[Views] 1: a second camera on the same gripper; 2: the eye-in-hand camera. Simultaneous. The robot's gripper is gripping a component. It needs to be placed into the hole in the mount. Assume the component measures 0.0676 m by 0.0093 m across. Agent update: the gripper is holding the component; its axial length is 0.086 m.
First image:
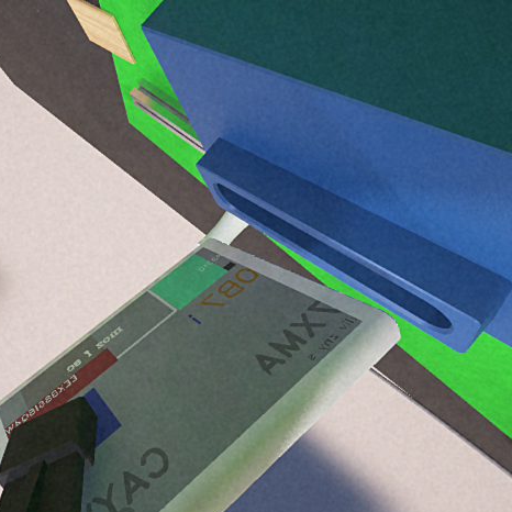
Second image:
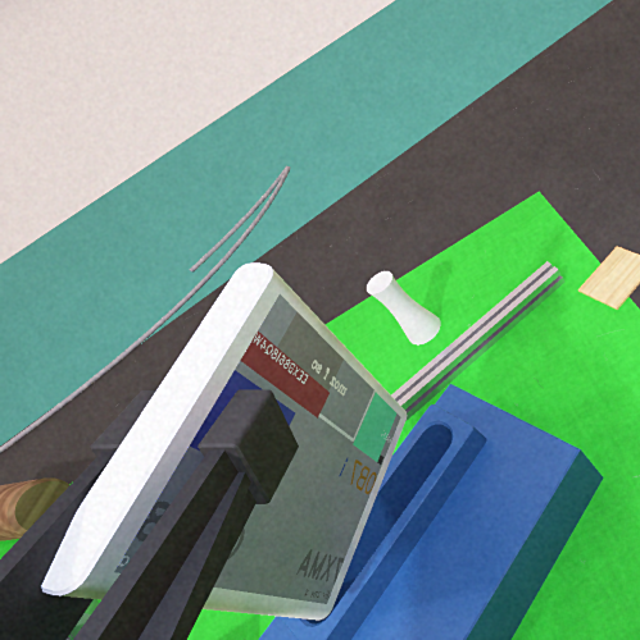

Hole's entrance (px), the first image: (313, 249)
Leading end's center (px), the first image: (285, 278)
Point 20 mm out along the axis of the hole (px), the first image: (265, 305)
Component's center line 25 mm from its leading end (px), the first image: (216, 336)
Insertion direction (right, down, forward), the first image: [0.65, -0.76, 0.04]
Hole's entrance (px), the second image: (379, 514)
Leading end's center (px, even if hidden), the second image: (360, 503)
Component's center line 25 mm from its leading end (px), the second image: (323, 483)
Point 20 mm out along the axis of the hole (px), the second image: (340, 495)
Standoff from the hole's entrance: 1.1 cm
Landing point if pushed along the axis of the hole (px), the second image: (380, 513)
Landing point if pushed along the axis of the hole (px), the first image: (311, 247)

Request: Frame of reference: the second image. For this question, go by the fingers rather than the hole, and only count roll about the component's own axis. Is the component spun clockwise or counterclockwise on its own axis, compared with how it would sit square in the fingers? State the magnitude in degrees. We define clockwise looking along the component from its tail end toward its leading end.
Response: Clockwise, 12°

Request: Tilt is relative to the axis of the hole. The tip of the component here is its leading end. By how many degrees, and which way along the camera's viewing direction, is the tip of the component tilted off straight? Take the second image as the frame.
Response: 16° away from the camera

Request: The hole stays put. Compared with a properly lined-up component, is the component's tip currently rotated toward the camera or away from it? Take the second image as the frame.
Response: The tip is rotated 16° away from the camera.

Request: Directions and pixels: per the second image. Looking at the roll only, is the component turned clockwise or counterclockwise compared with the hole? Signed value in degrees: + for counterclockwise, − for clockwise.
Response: 20
